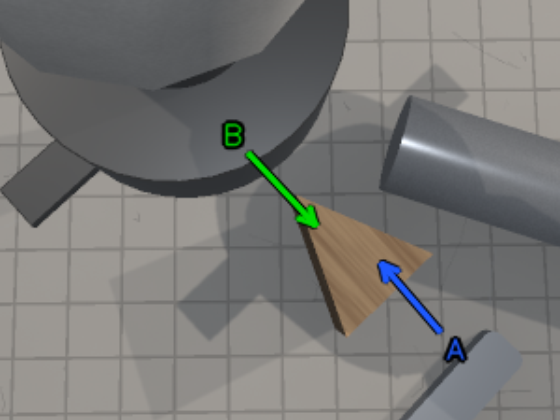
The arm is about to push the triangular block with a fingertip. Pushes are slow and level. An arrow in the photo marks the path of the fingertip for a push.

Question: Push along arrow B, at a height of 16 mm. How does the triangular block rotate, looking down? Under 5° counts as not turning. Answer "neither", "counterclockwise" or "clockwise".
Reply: neither
